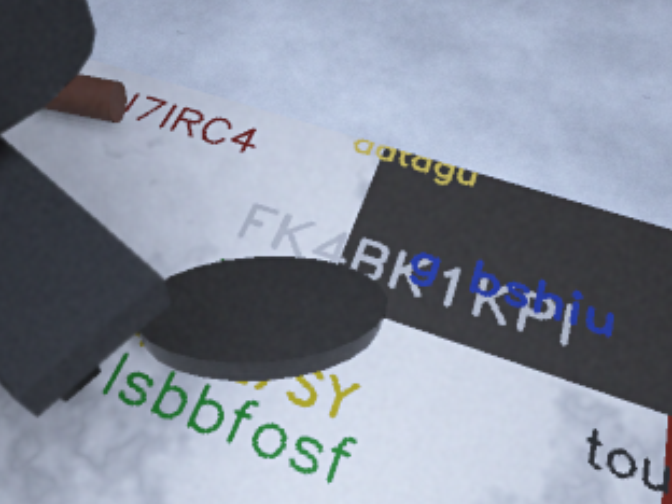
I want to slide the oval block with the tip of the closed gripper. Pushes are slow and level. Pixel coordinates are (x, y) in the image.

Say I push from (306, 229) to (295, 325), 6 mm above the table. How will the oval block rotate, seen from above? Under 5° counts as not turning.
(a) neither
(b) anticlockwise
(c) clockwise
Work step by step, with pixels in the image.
In the image, it goes mostly down.
The center of mass is at (261, 318).
The push's line passes right of the center of mass.
Pushing down, right of the center of mass, turns it clockwise.
Answer: c
